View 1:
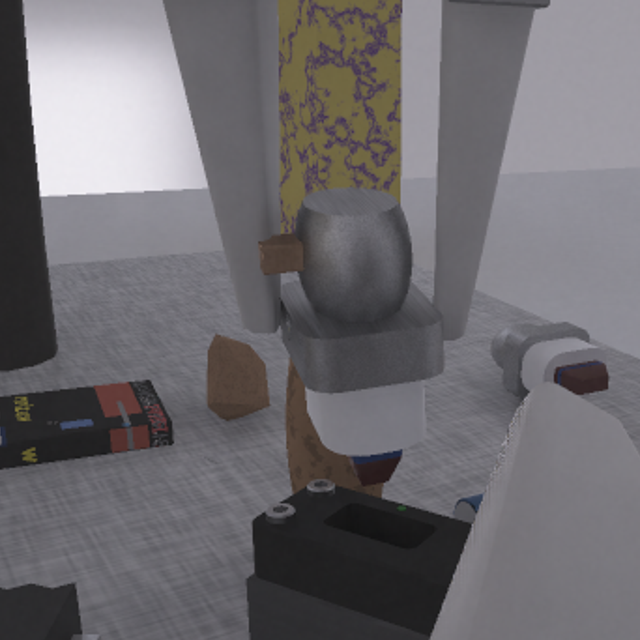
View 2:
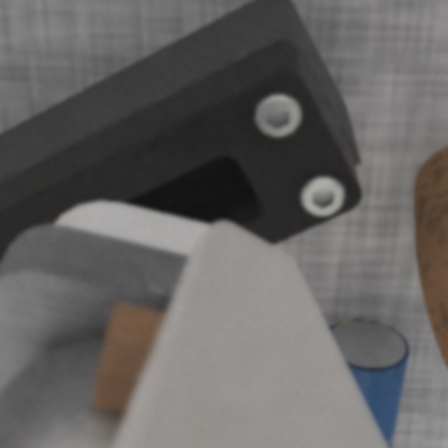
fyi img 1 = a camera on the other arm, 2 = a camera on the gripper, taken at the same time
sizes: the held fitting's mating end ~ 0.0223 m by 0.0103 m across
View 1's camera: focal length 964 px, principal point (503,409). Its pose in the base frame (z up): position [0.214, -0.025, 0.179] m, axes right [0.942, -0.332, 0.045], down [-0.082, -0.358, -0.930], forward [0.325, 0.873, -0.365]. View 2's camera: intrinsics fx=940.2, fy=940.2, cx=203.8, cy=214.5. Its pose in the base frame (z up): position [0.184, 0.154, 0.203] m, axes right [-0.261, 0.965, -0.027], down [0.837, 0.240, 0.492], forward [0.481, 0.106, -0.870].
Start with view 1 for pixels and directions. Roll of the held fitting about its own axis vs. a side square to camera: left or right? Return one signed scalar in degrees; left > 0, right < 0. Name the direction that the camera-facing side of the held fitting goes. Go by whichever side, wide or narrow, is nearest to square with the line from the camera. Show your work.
Across its tip, its midline runs from (354,472) to (382,467)
Square to the camera, that would run from (354,470) to (382,468)
So it's rolled about 12° right
Answer: -12
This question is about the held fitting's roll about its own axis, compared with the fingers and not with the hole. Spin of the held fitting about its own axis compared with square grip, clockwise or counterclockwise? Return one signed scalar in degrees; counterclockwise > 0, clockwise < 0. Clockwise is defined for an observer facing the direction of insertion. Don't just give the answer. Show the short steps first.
Across its tip, its midline runs from (354,472) to (382,467)
Square in the fingers, that would run from (354,469) to (382,469)
So it's rolled about 19° counterclockwise
Answer: 19
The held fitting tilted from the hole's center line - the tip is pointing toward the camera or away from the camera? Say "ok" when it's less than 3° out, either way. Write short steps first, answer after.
If it were straight, the held fitting would be seen about 65° from end-on
It's seen about 61° from end-on
Its back end leans 65 - 61 = 4° toward the camera, so its tip points away from the camera
Answer: Away
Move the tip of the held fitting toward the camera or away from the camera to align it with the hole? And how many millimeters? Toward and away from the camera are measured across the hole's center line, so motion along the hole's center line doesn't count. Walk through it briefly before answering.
View 1: tip at (368,469), hole at (380,525)
View 2: tip at (171,247), hole at (181,215)
Let g be the gap along the axis, d the offset away from view 1's camera, and s the offset to the right in view 1
s ≈ -2.6 mm
In view 1 it looks 12.2 mm out along the axis: 0.88 g + 0.47 d = 12.2
In view 2 it looks -0.9 mm across the axis (right is positive): 0.93 d - 0.37 s = -0.9
Solving: g = 14.9 mm, d = -2.0 mm
Answer: Away, 2.0 mm
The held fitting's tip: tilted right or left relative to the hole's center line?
Right
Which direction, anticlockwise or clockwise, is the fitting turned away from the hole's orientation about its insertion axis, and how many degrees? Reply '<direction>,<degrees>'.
clockwise,42
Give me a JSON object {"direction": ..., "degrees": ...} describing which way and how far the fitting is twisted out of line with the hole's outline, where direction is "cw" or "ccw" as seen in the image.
{"direction": "cw", "degrees": 42}
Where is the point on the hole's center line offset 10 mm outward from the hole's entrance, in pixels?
(380,485)
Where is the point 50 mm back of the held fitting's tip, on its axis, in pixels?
(353,248)
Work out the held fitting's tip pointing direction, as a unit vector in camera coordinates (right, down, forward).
[0.00, 0.90, 0.44]
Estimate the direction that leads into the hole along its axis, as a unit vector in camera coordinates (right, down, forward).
[-0.04, 0.93, 0.36]
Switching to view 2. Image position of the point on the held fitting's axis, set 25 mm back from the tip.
(150,341)
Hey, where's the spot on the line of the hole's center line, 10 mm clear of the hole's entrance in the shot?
(178,248)
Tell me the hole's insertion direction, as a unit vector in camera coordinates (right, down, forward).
[0.03, -0.49, 0.87]
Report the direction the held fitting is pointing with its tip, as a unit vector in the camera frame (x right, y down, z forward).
[0.07, -0.42, 0.91]
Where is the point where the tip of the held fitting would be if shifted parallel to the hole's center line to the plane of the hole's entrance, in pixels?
(177,197)
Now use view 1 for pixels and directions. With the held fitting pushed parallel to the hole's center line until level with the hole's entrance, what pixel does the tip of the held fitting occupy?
(368,529)
